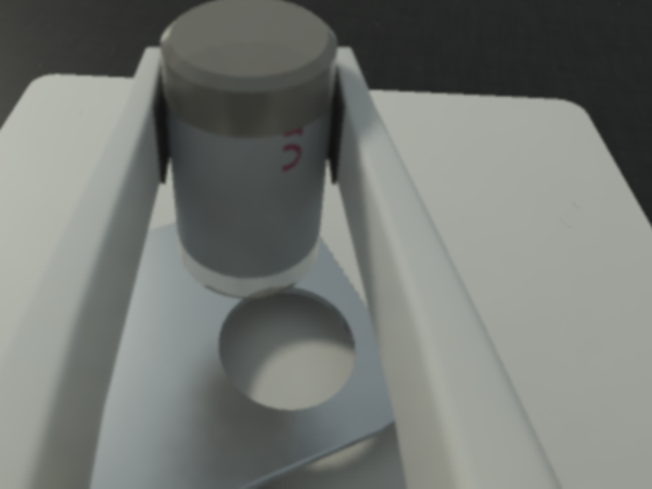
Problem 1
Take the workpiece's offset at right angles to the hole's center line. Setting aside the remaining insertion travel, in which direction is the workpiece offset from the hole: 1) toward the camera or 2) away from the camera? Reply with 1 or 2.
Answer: 2

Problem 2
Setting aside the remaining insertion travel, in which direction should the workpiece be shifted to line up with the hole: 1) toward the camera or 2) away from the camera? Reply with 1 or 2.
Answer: 1

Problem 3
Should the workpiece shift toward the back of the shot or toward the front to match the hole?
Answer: Toward the front

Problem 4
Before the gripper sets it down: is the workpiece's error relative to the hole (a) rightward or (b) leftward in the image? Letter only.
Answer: b

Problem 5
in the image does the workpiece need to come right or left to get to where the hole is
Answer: right

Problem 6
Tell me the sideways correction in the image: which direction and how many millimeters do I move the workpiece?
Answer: Right, 11 mm
